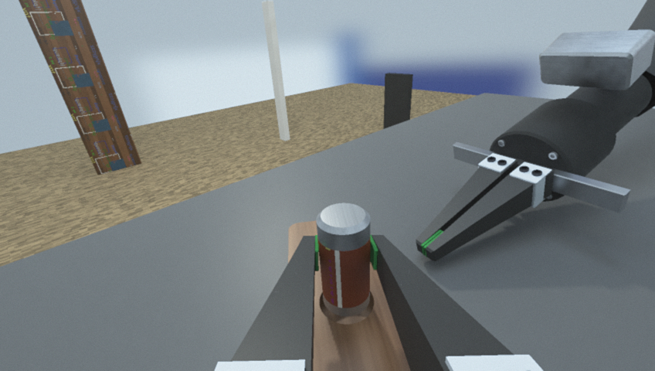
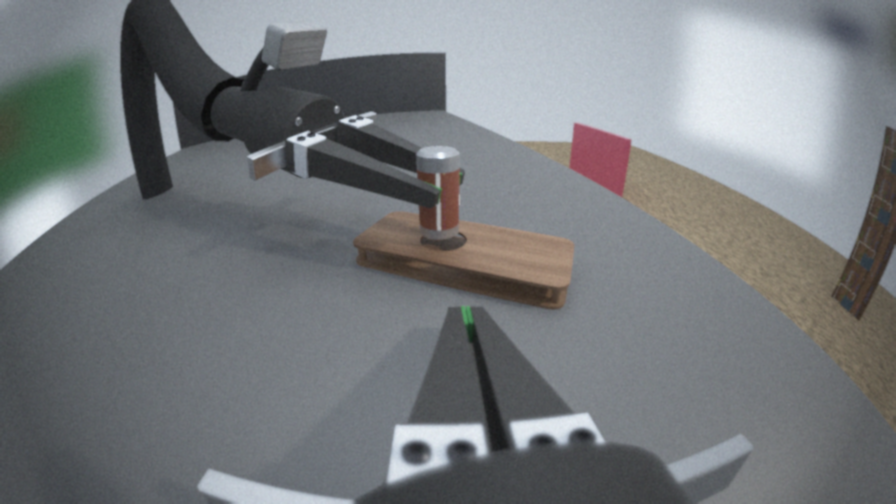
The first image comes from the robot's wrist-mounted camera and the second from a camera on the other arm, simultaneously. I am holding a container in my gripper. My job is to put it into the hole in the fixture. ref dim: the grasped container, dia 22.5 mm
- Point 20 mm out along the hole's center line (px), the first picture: (345, 270)
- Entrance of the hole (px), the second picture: (443, 239)
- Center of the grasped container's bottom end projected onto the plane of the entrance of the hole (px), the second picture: (439, 238)
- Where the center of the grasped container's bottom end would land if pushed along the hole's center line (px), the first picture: (346, 304)
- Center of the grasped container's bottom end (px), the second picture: (439, 233)
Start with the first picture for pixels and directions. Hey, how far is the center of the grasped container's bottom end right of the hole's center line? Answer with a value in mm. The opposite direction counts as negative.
0.0
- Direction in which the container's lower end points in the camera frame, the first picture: [0.06, 0.89, 0.45]
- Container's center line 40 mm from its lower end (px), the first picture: (343, 232)
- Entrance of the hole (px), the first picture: (346, 300)
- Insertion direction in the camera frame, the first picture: [0.06, 0.89, 0.45]
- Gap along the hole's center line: 3.3 mm
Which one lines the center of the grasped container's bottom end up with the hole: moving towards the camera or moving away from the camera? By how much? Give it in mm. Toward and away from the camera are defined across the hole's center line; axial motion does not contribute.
Away, 2.6 mm
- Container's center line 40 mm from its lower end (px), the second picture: (438, 166)
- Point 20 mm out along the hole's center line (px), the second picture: (442, 207)
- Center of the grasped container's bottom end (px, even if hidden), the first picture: (346, 299)
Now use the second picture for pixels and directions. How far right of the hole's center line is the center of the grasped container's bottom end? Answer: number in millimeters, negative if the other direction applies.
-2.2
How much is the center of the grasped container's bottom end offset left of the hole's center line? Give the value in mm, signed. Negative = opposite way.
2.2
